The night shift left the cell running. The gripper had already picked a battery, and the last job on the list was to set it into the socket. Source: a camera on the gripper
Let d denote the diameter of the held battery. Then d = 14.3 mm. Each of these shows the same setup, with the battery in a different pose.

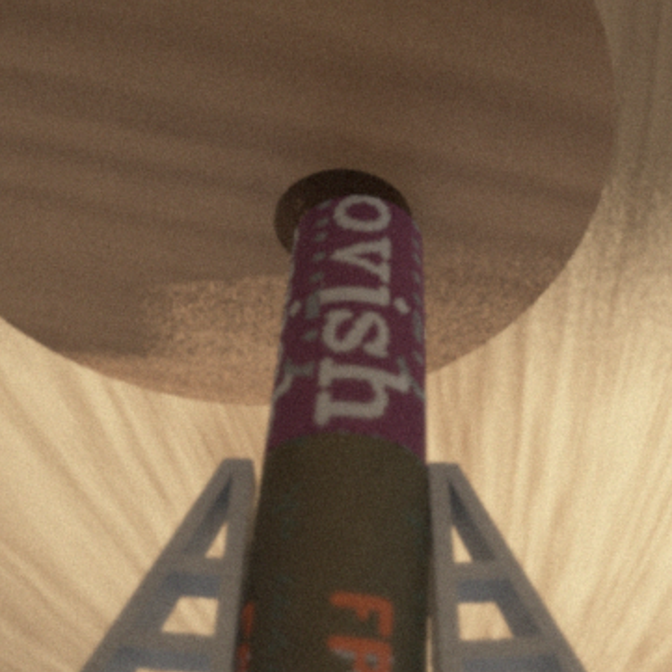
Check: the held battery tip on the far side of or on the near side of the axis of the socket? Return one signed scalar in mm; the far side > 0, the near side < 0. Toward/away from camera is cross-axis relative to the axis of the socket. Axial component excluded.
0
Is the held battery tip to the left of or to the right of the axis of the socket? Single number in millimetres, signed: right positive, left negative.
2
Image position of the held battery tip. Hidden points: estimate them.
[358, 242]
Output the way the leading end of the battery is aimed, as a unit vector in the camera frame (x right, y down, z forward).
[0.06, -0.68, 0.74]

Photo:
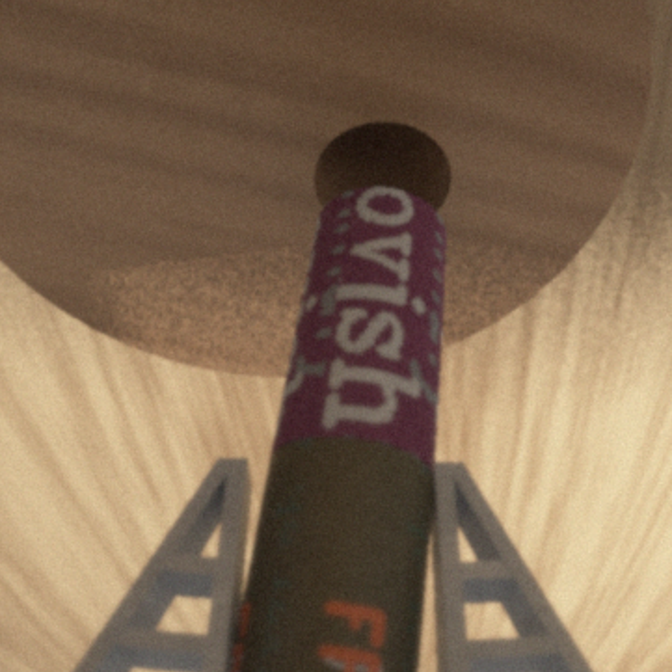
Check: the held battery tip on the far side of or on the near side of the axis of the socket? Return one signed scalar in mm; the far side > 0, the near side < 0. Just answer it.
2
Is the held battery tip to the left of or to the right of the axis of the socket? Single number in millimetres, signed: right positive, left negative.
0
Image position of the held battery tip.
[381, 232]
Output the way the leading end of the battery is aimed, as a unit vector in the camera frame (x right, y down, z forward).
[0.12, -0.72, 0.69]

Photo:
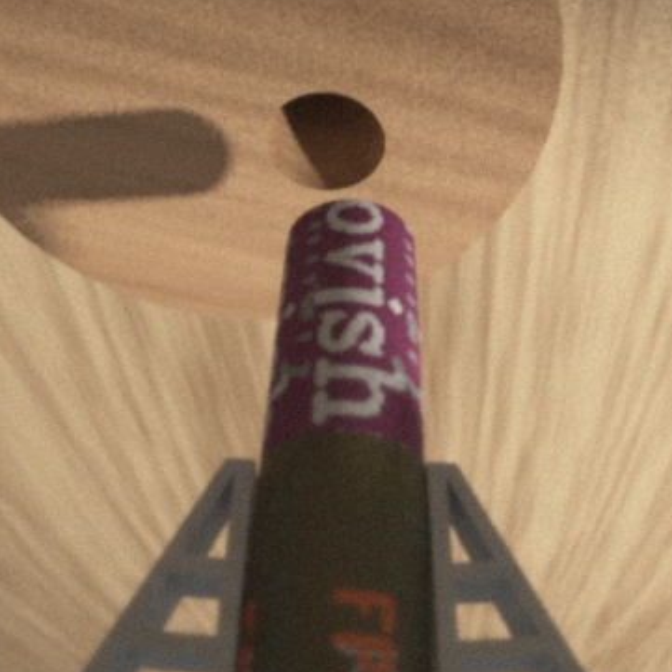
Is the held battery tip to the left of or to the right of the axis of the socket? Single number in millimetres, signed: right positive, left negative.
4
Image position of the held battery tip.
[350, 246]
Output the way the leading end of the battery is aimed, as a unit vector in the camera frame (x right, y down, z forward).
[0.03, -0.66, 0.75]

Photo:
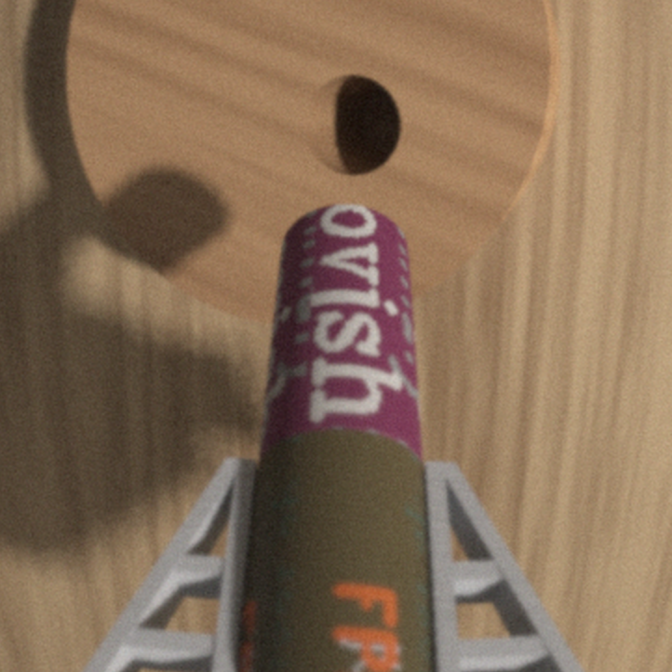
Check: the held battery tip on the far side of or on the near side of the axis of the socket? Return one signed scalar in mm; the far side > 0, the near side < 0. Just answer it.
-6
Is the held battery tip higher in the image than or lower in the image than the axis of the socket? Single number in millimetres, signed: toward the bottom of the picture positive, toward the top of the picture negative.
16
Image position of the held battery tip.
[344, 252]
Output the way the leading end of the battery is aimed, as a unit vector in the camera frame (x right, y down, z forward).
[0.01, -0.64, 0.77]

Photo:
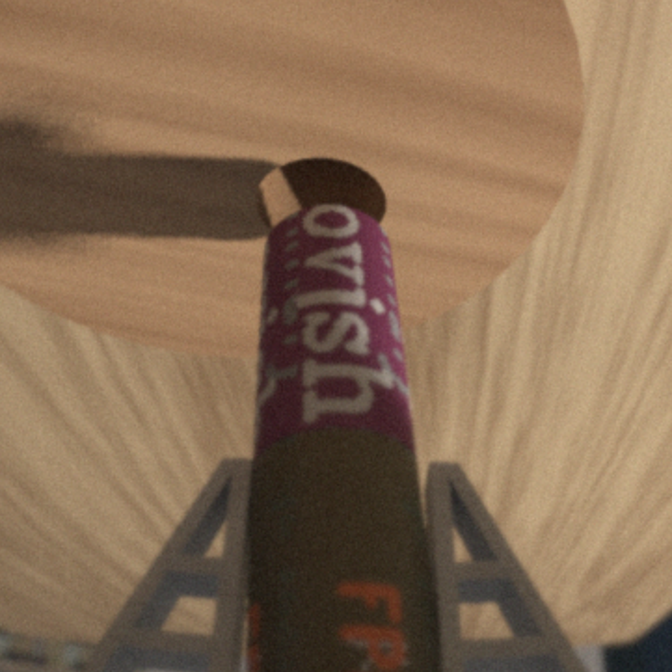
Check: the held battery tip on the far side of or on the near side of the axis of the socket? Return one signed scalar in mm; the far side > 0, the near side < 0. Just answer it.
-1
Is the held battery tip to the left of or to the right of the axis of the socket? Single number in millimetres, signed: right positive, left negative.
1
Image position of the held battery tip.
[327, 253]
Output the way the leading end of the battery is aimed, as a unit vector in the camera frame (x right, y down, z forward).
[-0.04, -0.63, 0.77]

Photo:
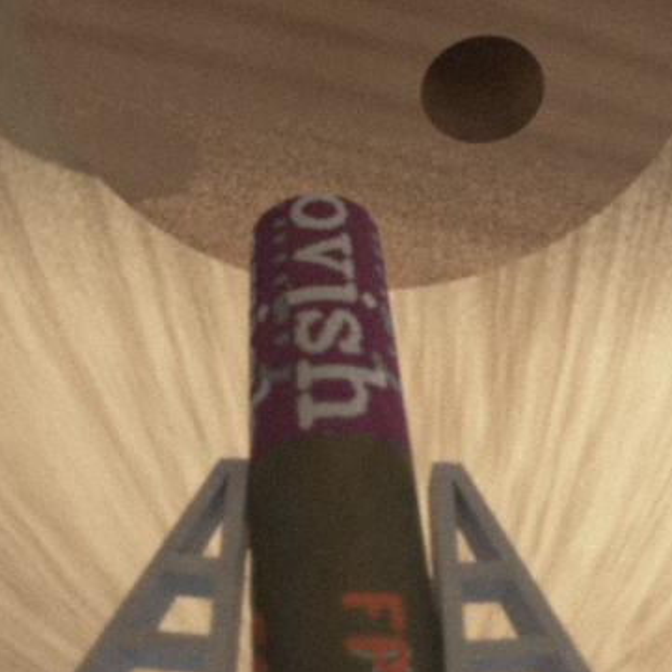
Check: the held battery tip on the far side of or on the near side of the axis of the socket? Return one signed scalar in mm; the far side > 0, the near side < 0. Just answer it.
5
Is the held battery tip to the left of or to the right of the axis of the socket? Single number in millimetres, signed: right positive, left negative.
-22
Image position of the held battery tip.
[314, 240]
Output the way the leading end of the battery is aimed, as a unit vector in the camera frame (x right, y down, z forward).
[-0.07, -0.68, 0.73]

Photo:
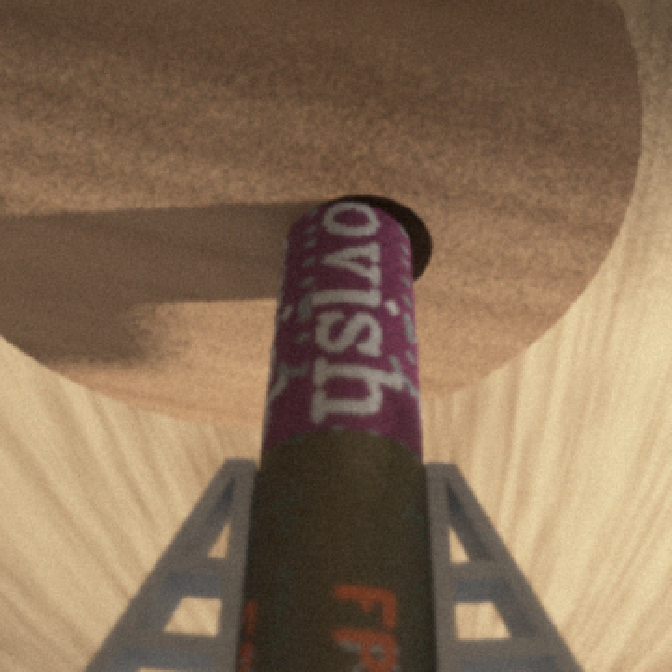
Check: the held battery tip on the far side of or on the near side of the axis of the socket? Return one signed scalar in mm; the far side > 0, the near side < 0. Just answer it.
0
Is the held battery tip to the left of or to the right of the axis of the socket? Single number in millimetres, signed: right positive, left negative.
-2
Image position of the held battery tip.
[346, 250]
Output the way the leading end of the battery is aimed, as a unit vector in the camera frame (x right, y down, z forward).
[0.02, -0.64, 0.77]

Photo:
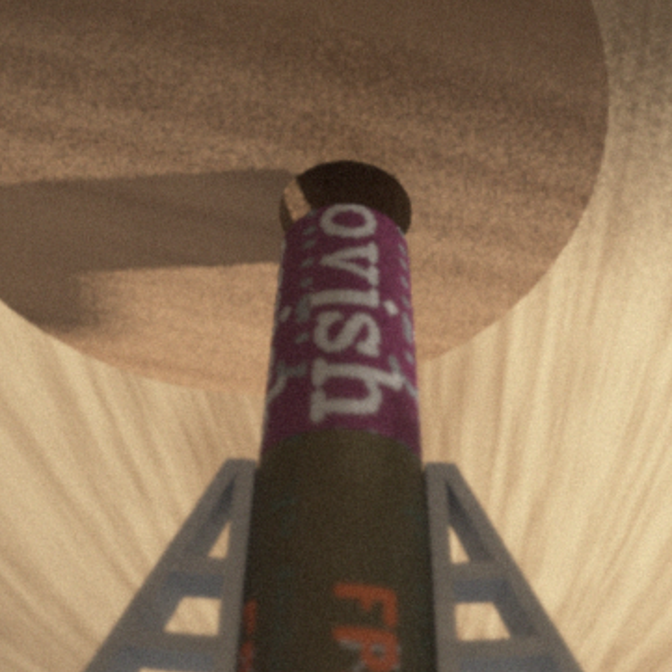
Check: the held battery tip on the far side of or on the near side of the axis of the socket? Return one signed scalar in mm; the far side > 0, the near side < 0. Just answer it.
0
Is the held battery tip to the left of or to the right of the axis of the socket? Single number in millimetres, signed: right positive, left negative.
0
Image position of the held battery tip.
[344, 252]
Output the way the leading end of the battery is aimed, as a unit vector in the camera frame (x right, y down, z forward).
[0.01, -0.64, 0.77]
